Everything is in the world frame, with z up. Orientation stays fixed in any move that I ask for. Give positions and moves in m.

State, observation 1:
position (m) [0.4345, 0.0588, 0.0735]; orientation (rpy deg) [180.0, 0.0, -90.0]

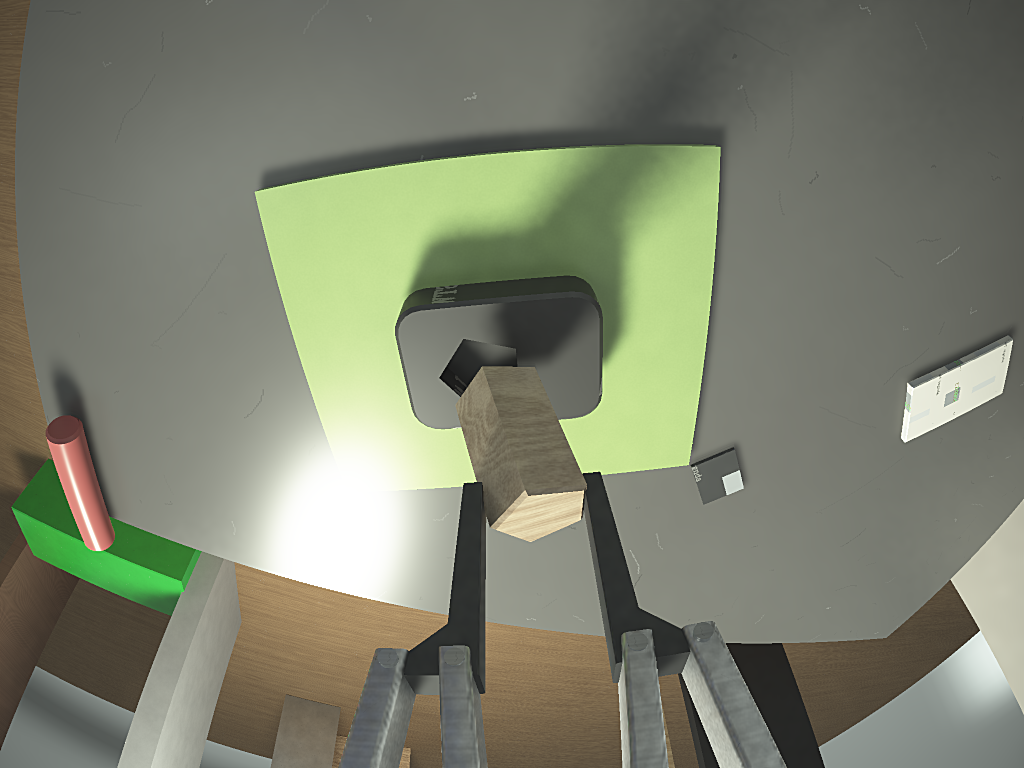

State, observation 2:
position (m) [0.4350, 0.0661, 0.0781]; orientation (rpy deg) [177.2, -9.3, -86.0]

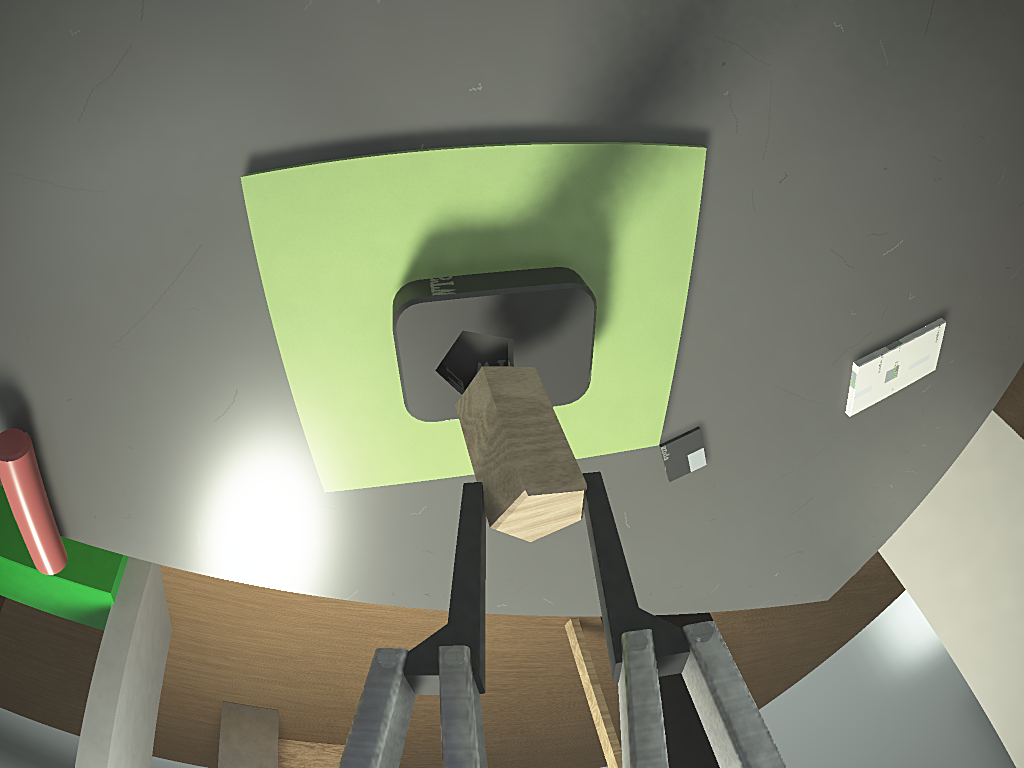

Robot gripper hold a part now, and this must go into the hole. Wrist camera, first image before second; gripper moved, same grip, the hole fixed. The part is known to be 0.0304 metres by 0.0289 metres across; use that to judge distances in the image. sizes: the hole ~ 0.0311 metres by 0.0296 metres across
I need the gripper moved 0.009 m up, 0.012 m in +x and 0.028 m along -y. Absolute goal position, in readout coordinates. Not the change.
[0.4470, 0.0381, 0.0871]
